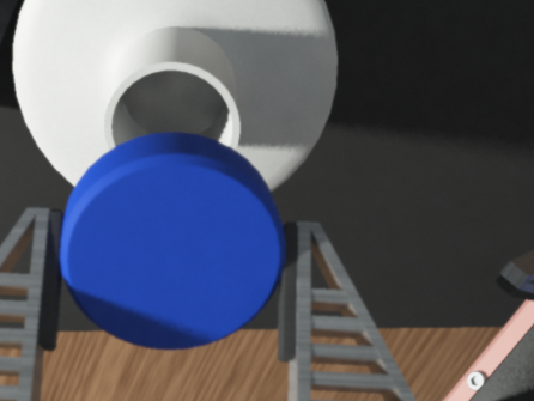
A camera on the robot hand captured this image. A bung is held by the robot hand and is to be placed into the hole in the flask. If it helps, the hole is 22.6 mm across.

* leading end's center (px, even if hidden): [166, 183]
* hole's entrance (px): [172, 129]
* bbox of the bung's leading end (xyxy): [114, 134, 218, 230]
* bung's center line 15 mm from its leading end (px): [171, 227]
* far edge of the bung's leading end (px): [163, 230]
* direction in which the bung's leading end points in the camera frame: [-0.07, -0.52, 0.85]
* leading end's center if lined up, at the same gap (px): [167, 190]
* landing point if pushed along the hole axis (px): [171, 124]
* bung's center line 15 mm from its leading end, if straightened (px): [163, 227]
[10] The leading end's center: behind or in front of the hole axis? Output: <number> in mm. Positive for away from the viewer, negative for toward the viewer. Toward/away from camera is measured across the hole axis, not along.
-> -1.0
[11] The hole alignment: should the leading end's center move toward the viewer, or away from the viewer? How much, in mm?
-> 1.0 mm away
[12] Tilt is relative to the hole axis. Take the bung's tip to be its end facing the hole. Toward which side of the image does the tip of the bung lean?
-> Left
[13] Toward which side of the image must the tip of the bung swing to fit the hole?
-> Right
